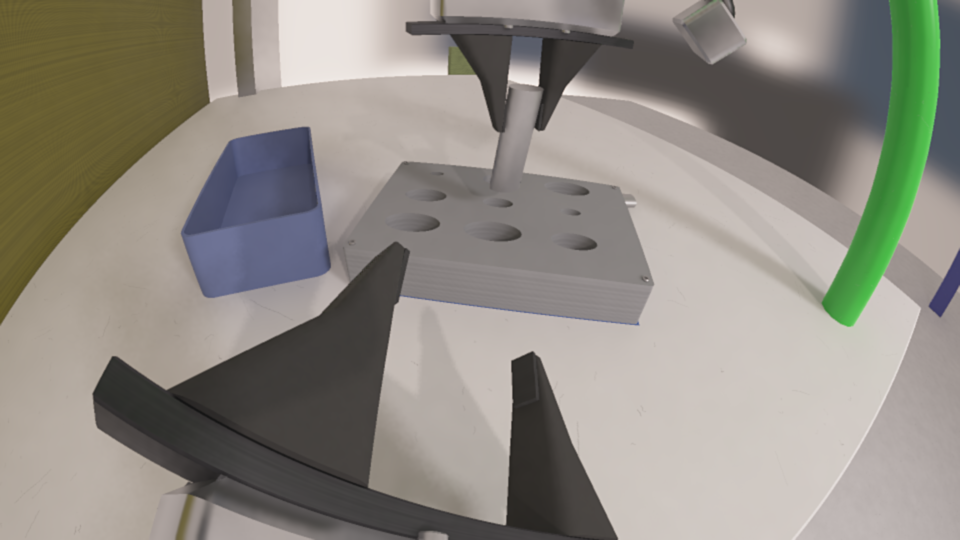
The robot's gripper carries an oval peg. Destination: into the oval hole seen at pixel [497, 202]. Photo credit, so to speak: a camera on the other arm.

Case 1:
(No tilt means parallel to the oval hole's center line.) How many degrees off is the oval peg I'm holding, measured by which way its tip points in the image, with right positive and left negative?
-6°
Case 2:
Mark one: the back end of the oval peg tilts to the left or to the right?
right
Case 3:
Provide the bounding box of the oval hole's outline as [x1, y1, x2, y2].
[482, 198, 512, 207]
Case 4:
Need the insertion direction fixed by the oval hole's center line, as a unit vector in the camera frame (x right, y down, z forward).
[-0.06, 0.77, 0.63]
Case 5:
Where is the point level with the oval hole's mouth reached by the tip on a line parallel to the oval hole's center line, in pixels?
[501, 213]
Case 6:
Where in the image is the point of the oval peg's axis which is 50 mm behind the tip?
[518, 120]
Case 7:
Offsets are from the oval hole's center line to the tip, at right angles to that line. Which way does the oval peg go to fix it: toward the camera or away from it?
Away from the camera, 15 mm.
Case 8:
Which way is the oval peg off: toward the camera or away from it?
Toward the camera, 15 mm.
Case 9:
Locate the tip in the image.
[504, 187]
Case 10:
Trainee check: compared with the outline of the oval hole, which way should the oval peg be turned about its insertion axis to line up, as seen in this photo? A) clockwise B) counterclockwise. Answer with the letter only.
A
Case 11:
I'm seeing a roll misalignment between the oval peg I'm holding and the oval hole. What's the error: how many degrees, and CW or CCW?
26° CCW
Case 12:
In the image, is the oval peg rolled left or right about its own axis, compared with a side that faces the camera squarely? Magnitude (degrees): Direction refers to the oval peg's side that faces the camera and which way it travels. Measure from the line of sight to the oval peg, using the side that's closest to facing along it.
Right, 27°
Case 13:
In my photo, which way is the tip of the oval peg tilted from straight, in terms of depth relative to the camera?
Away from the camera
